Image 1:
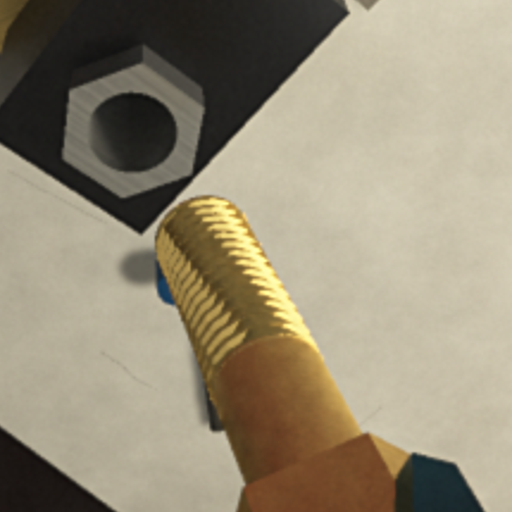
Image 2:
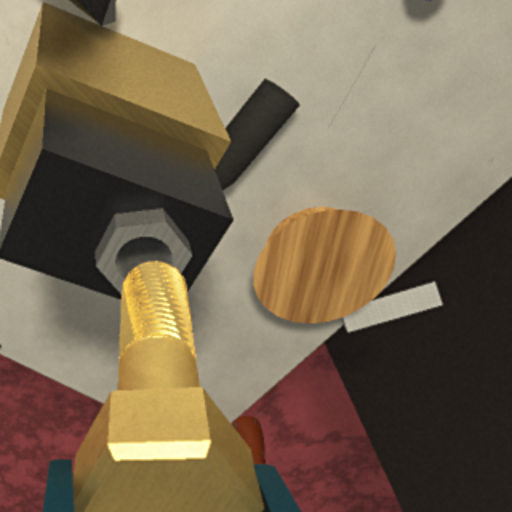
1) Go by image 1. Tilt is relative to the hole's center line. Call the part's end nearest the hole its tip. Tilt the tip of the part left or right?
Right
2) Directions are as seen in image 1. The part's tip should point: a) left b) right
b
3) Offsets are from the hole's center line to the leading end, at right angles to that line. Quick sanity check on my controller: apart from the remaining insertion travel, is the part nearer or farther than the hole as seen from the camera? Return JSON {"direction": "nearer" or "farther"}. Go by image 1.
{"direction": "farther"}
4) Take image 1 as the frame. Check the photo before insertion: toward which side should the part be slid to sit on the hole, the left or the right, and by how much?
The left, 14 mm
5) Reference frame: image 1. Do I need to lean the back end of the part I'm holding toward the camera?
No.
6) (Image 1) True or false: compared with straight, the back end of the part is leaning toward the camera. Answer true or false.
true
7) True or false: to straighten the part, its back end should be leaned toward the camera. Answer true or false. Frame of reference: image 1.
false
